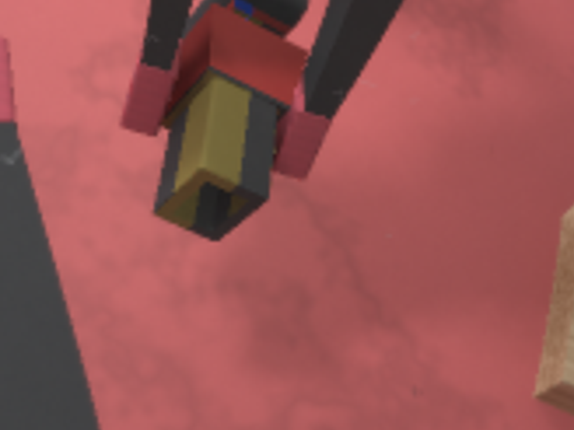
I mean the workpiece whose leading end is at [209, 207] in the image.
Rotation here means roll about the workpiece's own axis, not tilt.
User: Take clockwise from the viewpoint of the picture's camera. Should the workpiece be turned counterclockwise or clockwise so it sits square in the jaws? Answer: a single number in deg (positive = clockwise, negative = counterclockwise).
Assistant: -15
